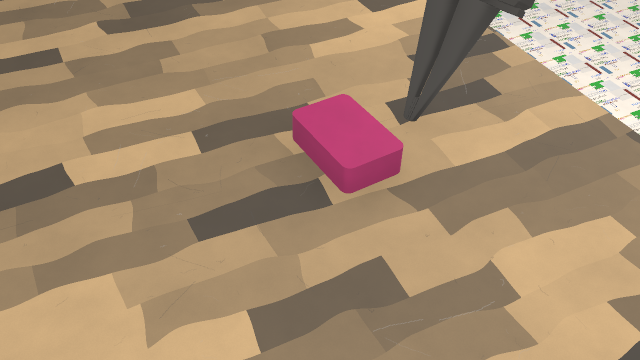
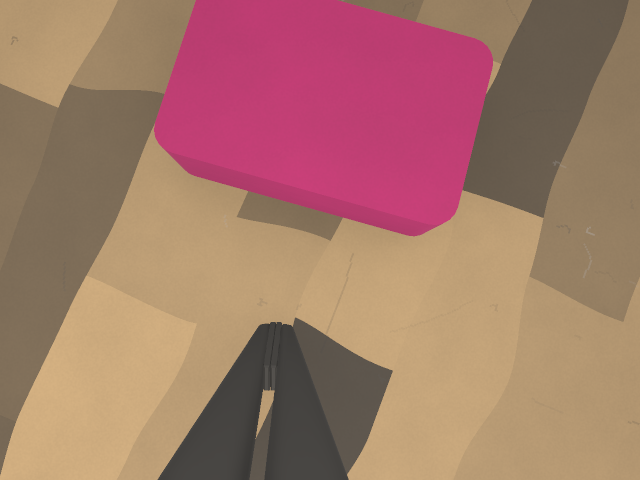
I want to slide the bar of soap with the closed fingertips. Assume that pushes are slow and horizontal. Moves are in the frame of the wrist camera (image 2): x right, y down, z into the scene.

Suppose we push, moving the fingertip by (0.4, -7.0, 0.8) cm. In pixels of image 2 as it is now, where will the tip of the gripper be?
(290, 123)

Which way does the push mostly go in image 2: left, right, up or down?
up

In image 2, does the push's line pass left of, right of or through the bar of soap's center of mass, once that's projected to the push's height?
Left of it

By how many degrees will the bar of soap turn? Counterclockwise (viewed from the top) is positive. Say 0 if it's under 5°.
-14

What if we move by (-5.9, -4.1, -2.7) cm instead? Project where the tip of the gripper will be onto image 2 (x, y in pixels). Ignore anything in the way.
(45, 198)

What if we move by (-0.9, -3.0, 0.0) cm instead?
(248, 241)

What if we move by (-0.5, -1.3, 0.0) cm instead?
(260, 293)
